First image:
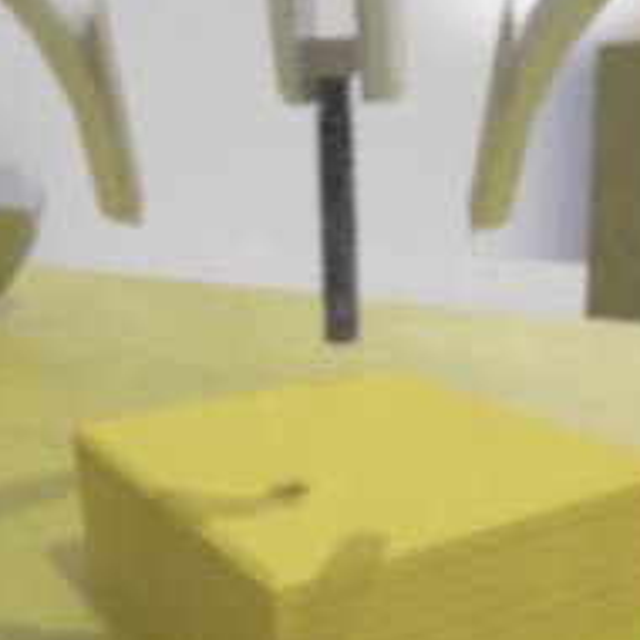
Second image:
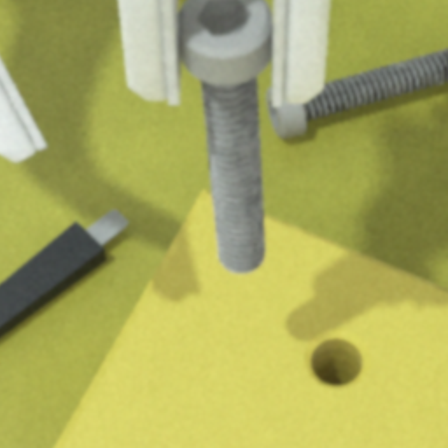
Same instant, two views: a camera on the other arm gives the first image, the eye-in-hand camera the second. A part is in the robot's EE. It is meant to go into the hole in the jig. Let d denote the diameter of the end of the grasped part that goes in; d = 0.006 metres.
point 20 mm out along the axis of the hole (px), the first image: [278, 368]
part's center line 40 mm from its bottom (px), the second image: [225, 26]
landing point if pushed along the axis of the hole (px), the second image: [242, 347]

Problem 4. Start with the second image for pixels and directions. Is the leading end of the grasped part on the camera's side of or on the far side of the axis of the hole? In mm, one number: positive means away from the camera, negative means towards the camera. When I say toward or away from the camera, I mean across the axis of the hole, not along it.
0.7

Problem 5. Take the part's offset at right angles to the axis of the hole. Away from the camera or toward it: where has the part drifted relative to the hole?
Away from it

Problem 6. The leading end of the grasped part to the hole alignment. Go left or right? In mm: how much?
right, 13.6 mm

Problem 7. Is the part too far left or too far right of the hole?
left
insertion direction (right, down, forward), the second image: [-0.01, 0.39, 0.92]
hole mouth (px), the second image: [337, 358]
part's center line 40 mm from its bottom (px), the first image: [332, 48]

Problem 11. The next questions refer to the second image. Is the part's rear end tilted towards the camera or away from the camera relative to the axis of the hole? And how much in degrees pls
away, 3°

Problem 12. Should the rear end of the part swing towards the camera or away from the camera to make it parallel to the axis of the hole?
towards
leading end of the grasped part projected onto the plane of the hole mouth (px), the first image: [348, 504]
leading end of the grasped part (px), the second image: [242, 255]
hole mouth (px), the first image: [285, 487]
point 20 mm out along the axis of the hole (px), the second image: [347, 291]
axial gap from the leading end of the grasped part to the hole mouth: 26.1 mm
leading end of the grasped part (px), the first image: [342, 341]
